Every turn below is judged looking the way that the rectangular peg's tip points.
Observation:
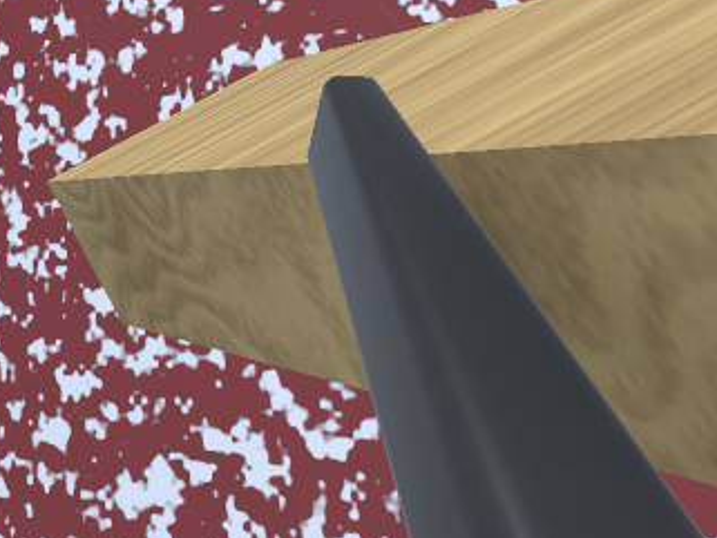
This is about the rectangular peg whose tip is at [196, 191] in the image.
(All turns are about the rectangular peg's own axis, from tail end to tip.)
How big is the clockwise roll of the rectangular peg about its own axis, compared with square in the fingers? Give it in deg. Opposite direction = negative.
-27
